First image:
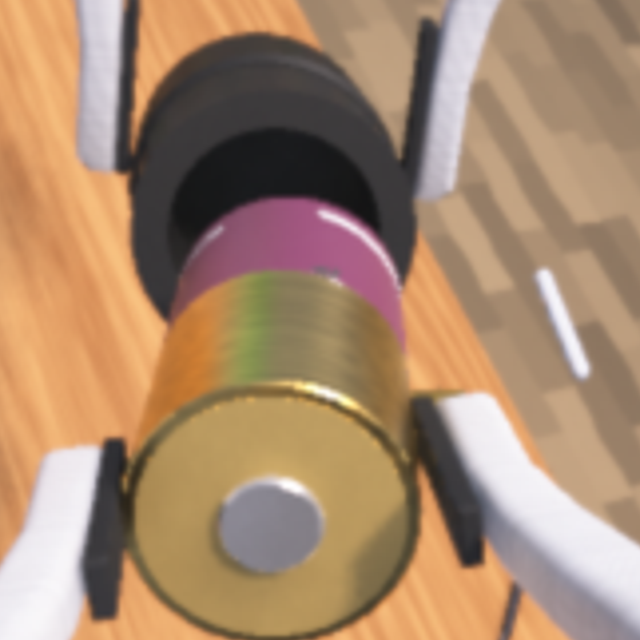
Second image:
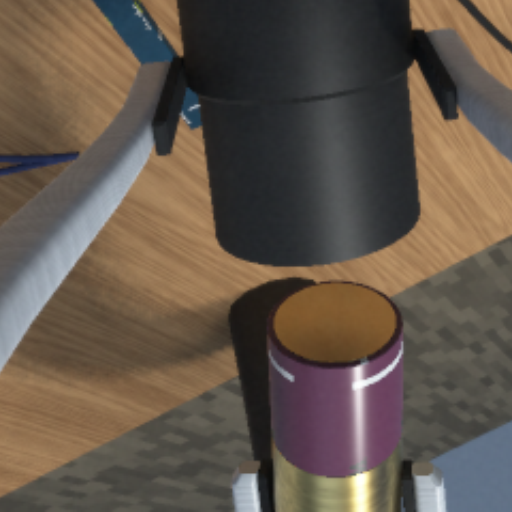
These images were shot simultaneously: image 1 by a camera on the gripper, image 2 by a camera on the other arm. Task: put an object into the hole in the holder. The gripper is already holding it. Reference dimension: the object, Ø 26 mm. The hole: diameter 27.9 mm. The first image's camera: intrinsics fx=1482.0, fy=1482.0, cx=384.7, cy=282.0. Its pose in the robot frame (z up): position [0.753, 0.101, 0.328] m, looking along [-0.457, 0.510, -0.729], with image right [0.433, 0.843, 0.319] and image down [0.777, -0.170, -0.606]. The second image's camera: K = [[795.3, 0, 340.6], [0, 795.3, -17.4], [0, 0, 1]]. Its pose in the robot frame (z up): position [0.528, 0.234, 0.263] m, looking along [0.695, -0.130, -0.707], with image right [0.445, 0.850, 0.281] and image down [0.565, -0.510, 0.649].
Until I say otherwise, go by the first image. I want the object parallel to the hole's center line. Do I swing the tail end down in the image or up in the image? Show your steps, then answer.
Tip at (290, 302)
50 mm back along its center line: (271, 520)
If it were straight, that would be at (324, 461)
The difference has a component of 58.8 px down in the image
At about 10.91 px/mm, that's 58.8 / 10.91 = 5.4 mm
Its tail end leans asin(5.4 / 50) = 6° that way, so its tip points up in the image
So: up

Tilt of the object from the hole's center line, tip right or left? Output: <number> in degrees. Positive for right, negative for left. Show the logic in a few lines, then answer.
Tip at (290, 302)
50 mm back along its center line: (271, 520)
If it were straight, that would be at (324, 461)
The difference has a component of 53.6 px left
At about 11.75 px/mm, that's 53.6 / 11.75 = 4.6 mm
Its tail end leans asin(4.6 / 50) = 5° that way, so its tip points right
So: 5

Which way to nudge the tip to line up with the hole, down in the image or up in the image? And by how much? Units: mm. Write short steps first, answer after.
Tip at (290, 302), hole at (275, 233)
Gap along the axis ≈ 22.1 mm
Pushed straight in, it lands at (280, 256)
Its miss has a component of 23.8 px down in the image
Scale that way ≈ 7.42 px/mm
Offset = 23.8 / 7.42 = 3.2 mm
So: up, 3.2 mm

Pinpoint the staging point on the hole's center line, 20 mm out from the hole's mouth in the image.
(283, 271)

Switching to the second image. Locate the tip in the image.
(335, 319)

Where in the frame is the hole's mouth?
(318, 217)

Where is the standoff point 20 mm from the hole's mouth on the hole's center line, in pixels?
(329, 318)

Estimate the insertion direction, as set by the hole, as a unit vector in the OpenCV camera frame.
[-0.10, -0.99, -0.12]

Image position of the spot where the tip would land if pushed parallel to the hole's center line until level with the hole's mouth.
(322, 209)

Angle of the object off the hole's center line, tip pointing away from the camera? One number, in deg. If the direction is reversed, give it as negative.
-7

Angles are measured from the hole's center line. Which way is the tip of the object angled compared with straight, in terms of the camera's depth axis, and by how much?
Toward the camera, 7°
